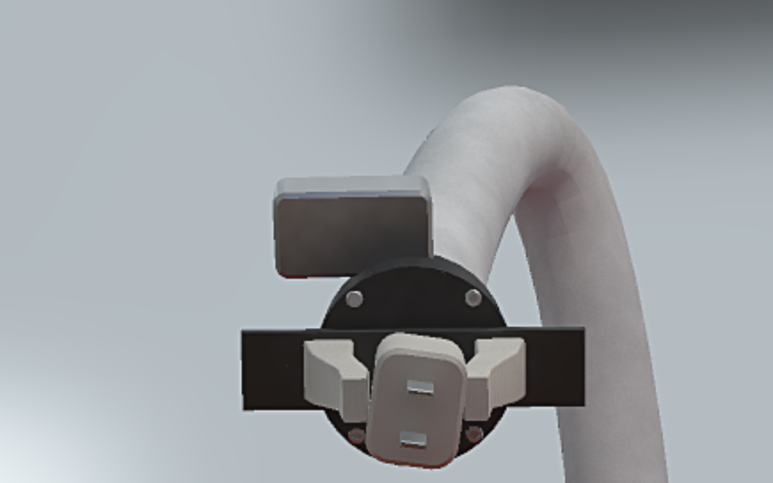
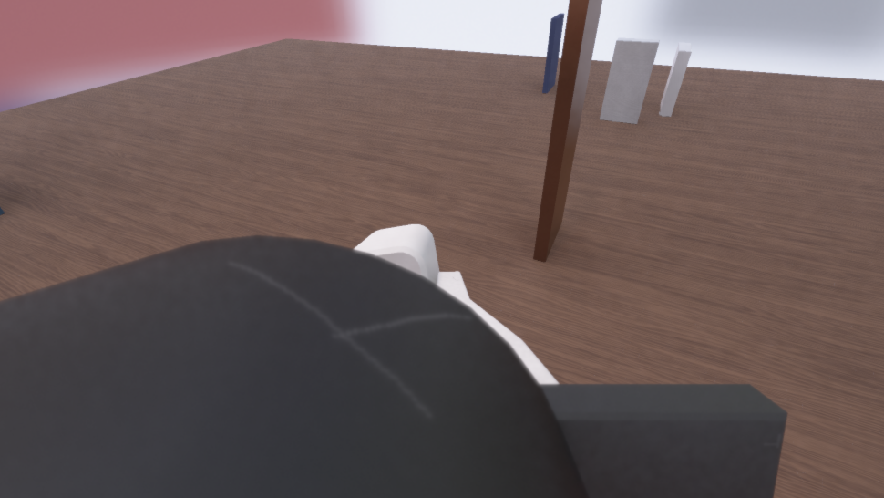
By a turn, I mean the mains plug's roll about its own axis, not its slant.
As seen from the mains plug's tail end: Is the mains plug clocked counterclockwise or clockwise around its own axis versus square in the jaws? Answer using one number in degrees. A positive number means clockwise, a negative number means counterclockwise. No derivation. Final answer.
-9

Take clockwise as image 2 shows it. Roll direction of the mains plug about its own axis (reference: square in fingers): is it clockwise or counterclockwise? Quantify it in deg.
9° counterclockwise

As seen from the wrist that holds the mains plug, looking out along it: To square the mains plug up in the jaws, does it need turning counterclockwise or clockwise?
clockwise

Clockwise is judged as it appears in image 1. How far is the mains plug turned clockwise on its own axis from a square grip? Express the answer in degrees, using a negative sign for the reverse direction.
+9
